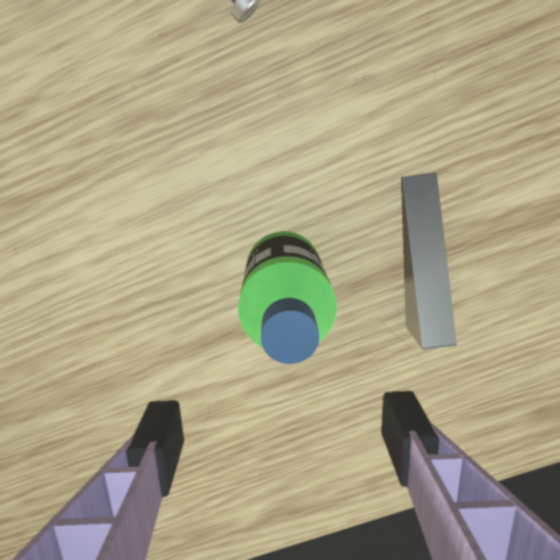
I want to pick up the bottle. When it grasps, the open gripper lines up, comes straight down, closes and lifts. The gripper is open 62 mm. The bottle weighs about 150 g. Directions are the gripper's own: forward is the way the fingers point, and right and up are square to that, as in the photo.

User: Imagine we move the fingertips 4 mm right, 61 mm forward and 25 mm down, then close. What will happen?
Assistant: The fingers miss it, and close on air.
